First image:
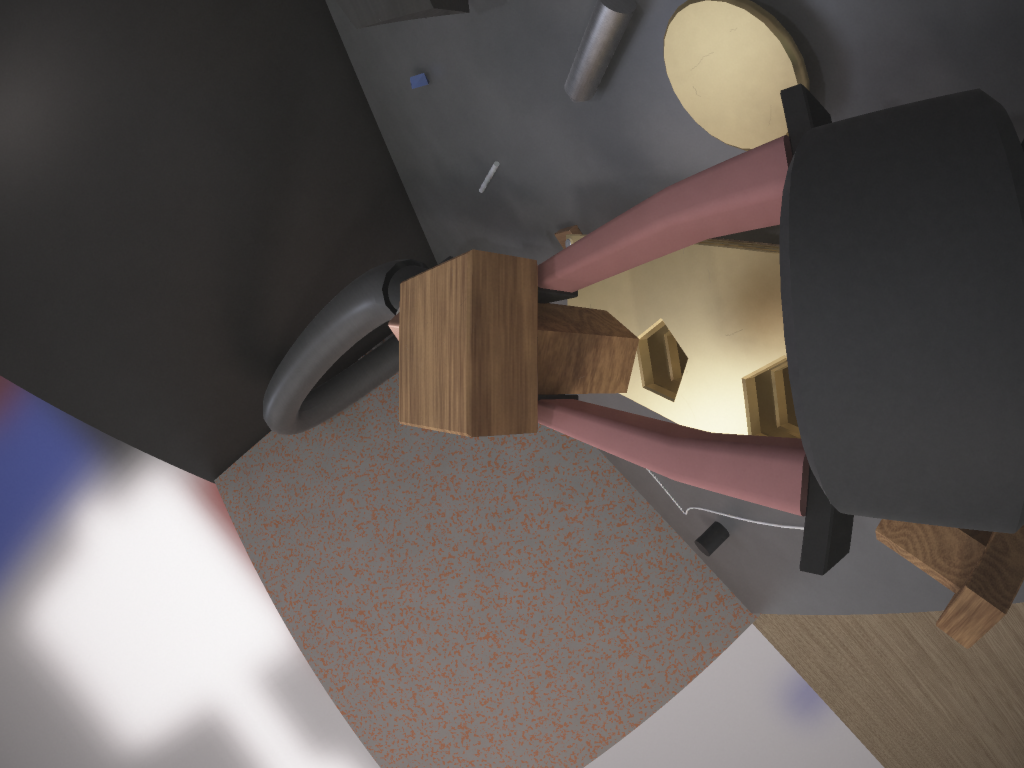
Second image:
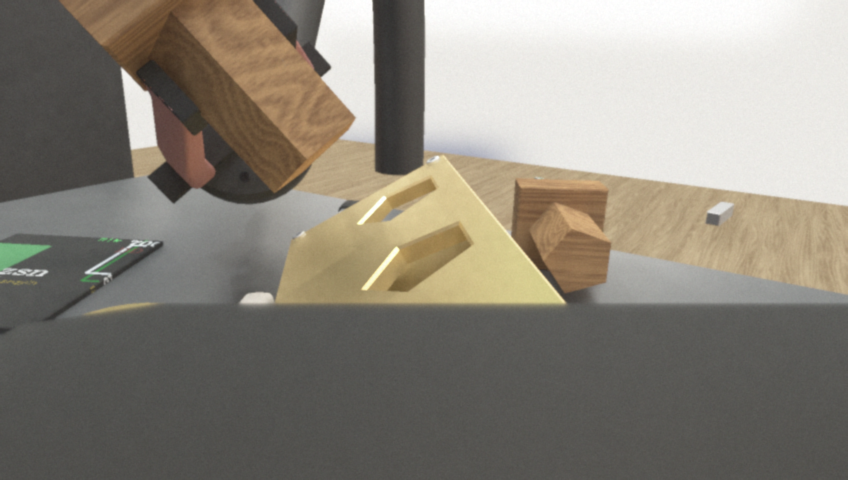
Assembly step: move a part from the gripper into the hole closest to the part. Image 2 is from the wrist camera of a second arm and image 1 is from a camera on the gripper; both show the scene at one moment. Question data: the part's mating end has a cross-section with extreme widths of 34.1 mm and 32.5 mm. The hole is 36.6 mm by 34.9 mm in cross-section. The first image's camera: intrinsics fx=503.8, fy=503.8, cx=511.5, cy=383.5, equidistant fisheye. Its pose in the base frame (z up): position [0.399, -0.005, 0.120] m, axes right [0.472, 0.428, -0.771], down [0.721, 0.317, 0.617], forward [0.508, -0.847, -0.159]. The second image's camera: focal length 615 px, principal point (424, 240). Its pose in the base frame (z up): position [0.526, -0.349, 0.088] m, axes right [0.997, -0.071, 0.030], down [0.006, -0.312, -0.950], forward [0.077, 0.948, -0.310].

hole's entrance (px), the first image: (659, 361)
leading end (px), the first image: (606, 355)
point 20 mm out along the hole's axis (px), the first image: (625, 367)
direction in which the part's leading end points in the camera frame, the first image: [0.82, 0.00, 0.57]
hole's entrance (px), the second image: (419, 257)
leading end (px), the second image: (317, 154)
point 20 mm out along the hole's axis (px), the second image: (387, 202)
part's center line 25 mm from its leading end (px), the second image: (261, 92)
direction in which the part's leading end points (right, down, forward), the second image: [0.66, 0.73, 0.16]
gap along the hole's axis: 0.0404 m
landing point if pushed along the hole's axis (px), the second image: (382, 259)
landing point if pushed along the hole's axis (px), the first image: (682, 343)
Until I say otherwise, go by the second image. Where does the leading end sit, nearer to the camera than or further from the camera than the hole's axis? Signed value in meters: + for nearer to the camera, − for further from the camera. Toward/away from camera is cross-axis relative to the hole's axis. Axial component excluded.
-0.0163
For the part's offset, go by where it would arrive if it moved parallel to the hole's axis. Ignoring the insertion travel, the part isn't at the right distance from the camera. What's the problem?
It's too far from the camera.
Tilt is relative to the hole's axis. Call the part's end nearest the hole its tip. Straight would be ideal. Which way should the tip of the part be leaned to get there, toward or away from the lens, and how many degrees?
Away from the lens, 10.7°
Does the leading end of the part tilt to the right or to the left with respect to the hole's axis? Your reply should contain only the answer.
right
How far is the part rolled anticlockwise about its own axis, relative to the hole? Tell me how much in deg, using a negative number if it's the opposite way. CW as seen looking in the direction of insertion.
15.4
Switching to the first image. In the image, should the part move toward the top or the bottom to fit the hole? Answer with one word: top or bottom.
bottom
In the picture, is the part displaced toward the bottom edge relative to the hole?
No
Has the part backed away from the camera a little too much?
No
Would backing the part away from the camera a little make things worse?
No
